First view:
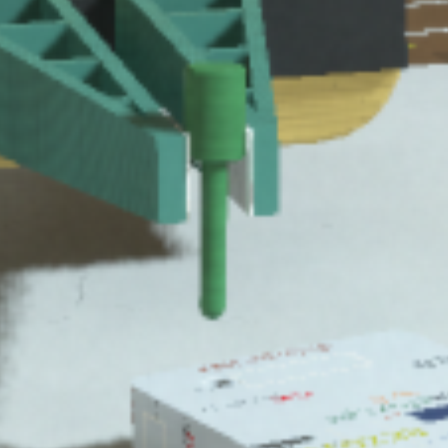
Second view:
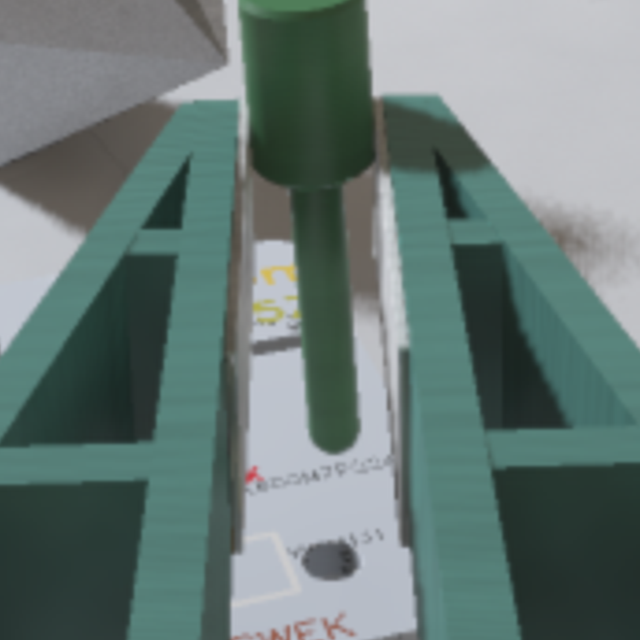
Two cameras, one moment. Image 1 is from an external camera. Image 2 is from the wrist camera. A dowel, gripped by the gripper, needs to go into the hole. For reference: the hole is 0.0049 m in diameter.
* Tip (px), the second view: (335, 449)
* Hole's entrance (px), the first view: (216, 382)
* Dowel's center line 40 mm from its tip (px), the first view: (215, 72)
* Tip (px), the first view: (212, 319)
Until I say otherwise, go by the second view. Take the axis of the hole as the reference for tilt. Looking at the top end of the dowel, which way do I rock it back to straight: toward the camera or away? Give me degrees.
Away from the camera, 2°
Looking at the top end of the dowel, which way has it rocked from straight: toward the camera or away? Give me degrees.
Toward the camera, 2°
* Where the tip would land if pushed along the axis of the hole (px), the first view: (213, 383)
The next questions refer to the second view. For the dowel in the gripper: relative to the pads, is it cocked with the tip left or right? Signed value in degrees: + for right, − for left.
3
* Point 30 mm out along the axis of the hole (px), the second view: (325, 237)
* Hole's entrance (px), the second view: (332, 560)
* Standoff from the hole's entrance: 10.7 mm
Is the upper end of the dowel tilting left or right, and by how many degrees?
Left, 3 degrees
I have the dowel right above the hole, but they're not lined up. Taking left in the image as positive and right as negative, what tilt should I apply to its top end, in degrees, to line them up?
-3°
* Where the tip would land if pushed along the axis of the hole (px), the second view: (338, 559)
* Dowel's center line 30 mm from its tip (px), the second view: (311, 119)
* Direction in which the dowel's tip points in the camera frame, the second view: [0.06, 0.95, 0.31]
